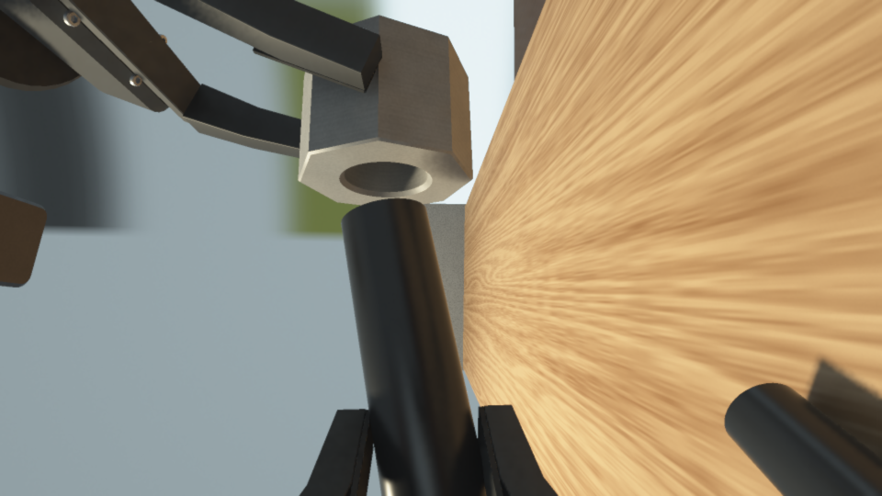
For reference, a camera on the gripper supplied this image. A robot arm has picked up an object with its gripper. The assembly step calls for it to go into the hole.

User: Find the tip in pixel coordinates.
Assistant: (384, 218)
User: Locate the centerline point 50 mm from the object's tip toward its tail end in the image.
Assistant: (412, 366)
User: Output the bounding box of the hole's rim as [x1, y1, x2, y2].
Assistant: [344, 163, 427, 195]
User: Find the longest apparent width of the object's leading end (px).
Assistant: 86 px
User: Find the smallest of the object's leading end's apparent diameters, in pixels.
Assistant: 35 px
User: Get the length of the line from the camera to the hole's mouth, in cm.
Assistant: 15.7 cm
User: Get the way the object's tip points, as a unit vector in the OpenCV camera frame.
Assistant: [-0.21, -0.92, 0.33]
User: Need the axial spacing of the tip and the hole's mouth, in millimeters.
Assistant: 15.0 mm
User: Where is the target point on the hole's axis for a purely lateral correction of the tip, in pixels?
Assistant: (386, 221)
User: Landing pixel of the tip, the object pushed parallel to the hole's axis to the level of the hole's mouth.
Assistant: (384, 177)
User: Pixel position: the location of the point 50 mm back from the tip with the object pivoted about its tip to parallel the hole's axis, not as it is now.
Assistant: (383, 370)
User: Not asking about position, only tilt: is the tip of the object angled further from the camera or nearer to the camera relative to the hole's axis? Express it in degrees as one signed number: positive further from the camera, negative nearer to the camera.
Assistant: 7
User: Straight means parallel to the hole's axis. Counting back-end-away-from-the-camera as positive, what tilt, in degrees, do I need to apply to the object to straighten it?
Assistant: 7 degrees
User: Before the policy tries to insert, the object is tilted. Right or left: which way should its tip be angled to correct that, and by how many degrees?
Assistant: Right, 10 degrees
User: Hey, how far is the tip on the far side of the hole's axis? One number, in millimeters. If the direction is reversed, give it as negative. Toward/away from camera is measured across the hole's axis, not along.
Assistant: -3.5
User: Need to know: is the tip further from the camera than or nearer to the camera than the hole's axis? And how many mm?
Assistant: nearer, 3.5 mm
